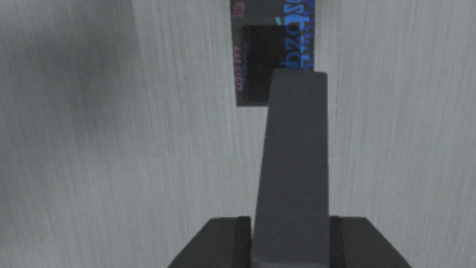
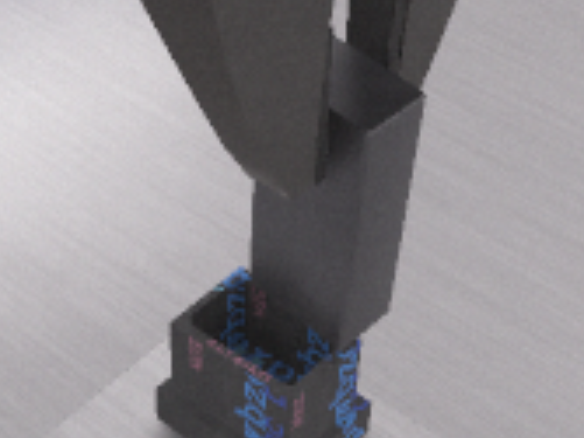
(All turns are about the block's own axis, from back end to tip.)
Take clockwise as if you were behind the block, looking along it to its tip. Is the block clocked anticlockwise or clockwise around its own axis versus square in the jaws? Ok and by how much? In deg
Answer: Clockwise, 4°
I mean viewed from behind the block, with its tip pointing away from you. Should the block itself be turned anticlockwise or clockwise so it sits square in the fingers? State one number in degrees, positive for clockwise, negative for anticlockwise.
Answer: -4
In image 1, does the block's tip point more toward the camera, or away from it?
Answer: Away
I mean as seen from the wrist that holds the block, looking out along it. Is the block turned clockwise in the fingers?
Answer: Yes
